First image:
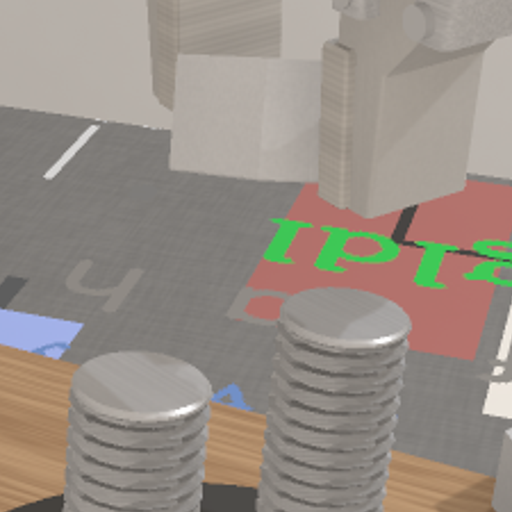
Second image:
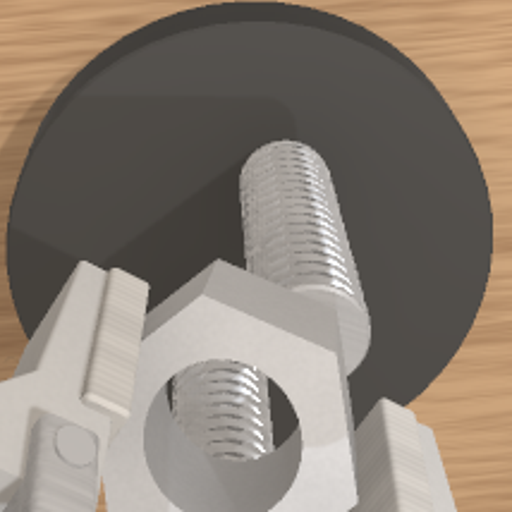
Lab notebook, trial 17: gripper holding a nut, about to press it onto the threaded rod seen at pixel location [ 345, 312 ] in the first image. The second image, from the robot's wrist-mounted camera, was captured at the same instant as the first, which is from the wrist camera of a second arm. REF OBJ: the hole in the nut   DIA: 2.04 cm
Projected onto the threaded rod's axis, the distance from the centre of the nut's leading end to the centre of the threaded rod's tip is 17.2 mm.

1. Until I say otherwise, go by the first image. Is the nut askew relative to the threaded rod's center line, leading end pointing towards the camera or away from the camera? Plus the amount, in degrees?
18 degrees towards
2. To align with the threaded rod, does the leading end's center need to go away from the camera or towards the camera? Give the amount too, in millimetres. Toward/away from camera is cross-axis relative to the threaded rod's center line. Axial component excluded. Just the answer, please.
9.1 mm towards
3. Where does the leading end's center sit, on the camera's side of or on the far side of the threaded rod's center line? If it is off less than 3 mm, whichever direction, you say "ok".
far side
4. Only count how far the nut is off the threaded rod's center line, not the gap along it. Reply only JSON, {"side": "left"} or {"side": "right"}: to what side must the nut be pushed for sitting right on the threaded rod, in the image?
{"side": "right"}
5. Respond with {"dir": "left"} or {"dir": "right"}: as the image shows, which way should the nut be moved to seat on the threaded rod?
{"dir": "right"}
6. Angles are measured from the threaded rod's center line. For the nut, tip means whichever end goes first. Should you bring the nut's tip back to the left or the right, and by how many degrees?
The left, 2°
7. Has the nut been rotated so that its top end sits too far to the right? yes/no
no
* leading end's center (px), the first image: (290, 175)
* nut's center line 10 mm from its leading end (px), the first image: (295, 108)
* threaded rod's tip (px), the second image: (312, 339)
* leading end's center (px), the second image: (236, 387)
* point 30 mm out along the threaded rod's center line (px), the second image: (337, 479)
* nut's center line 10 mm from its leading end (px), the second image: (228, 417)
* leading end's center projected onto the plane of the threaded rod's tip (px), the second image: (232, 315)
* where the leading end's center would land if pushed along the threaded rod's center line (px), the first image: (278, 280)
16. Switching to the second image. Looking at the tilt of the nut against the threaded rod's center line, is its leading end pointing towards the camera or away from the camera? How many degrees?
17 degrees away
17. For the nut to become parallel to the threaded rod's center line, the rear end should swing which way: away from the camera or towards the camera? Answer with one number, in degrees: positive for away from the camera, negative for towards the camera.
+17
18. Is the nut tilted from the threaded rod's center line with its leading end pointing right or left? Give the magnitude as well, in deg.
6 degrees right
